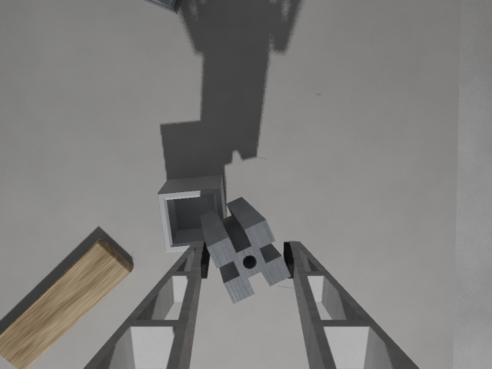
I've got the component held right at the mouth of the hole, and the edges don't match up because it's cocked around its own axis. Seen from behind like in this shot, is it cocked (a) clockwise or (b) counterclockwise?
b

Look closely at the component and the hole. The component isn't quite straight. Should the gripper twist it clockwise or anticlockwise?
clockwise

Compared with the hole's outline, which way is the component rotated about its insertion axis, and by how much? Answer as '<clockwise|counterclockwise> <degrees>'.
counterclockwise 18

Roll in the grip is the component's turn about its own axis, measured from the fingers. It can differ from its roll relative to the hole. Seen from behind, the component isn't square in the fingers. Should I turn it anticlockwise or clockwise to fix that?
clockwise

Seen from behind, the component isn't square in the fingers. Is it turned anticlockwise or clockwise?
anticlockwise

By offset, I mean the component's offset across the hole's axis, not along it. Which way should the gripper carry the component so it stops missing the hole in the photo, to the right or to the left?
It should carry it to the left.

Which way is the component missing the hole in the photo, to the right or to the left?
It's missing it to the right.

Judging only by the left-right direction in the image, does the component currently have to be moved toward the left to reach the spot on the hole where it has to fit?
Yes

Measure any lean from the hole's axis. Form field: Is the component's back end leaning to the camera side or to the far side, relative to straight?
The back end leans 8° to the camera side.

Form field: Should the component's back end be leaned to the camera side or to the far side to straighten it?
The back end should be leaned 8° to the far side.

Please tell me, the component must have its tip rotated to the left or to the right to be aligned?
To the right.
